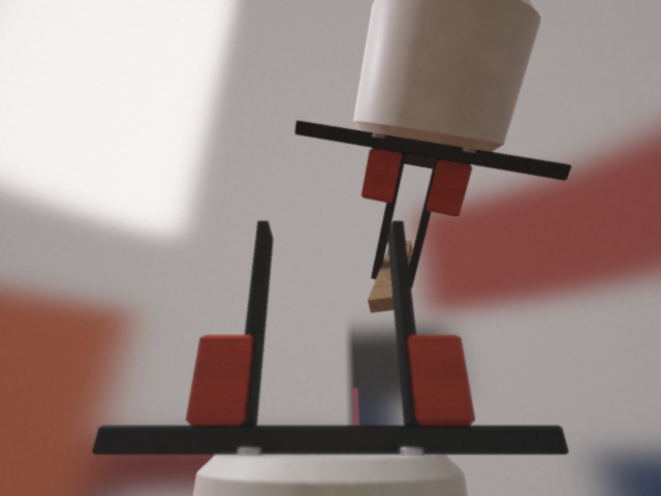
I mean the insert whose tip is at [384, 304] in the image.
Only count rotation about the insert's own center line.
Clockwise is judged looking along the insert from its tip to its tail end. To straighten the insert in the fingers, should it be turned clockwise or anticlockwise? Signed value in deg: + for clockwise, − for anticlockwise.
24
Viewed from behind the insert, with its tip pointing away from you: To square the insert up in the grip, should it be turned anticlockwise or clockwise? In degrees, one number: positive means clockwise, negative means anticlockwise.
-24
